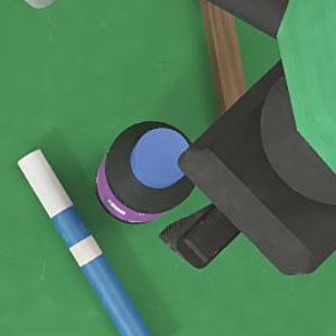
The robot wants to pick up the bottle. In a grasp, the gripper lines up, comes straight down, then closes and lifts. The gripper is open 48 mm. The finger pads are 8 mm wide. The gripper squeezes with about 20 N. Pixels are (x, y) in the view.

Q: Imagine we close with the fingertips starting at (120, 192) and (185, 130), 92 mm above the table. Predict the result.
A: It's held firmly, and lifts cleanly.
